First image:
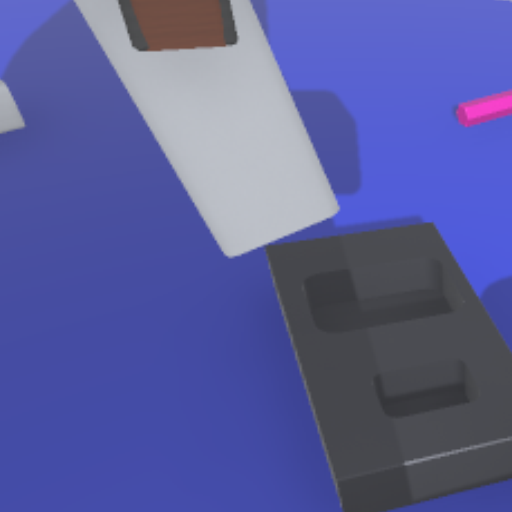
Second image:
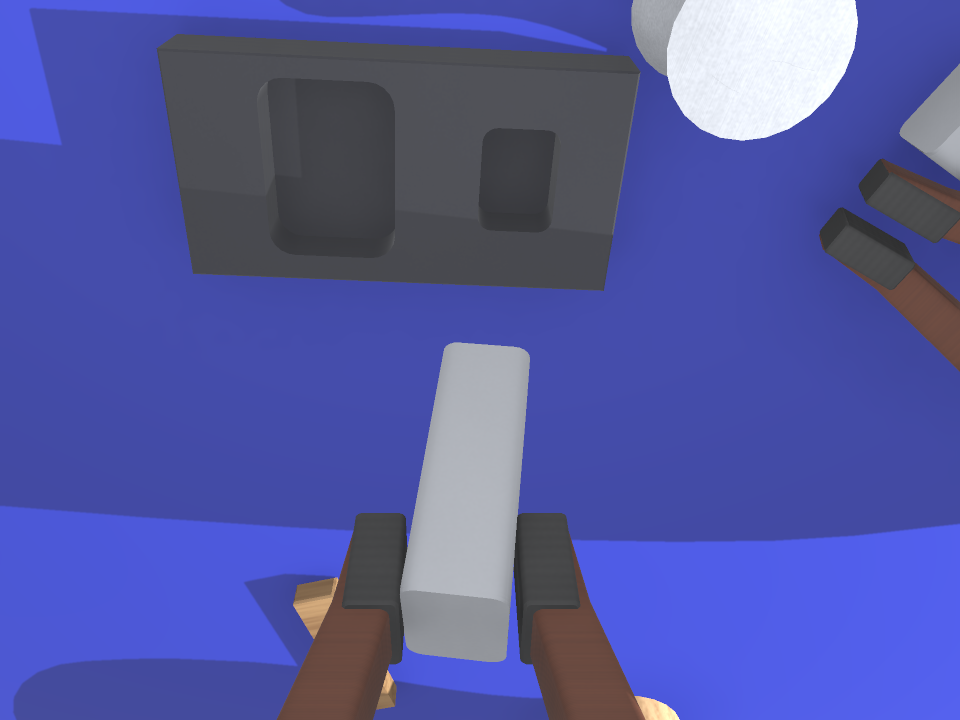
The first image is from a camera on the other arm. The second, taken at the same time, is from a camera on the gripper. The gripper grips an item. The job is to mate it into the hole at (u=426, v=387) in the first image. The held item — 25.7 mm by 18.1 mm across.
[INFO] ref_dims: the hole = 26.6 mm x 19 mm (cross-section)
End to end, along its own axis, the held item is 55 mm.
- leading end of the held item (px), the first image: (277,220)
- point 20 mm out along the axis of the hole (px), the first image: (421,325)
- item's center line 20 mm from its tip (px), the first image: (228,123)
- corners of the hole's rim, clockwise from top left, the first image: (369,375), (462,356), (484,399), (387,420)
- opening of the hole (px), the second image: (518,182)
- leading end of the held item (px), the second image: (486,385)
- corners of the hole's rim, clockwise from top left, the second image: (483,127), (562,131), (550,233), (476,229)
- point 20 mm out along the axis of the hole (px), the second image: (523,214)
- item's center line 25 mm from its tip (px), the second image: (473,481)
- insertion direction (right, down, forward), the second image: [0.00, -0.55, 0.83]
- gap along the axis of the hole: 48 mm
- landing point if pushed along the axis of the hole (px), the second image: (481,280)
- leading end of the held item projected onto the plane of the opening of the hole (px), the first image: (316,391)
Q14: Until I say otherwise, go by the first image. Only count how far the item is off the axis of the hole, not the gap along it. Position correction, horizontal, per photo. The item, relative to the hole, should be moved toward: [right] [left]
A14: Right
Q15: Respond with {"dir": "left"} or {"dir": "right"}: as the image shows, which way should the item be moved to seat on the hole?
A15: {"dir": "right"}
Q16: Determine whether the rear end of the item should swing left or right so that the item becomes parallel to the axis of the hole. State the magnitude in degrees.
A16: right, 15 degrees
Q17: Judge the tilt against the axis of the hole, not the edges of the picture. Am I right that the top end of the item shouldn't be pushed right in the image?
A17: No
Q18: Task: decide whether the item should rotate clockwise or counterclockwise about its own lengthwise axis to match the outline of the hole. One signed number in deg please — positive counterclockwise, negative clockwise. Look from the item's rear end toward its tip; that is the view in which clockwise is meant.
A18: -3
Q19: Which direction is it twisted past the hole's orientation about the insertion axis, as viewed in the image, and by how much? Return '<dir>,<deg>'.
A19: counterclockwise,3
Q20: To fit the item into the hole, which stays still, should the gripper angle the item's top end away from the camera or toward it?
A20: Angle the top end 4 degrees toward the camera.
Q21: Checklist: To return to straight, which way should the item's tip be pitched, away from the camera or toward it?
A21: The tip should be pitched 4° away from the camera.
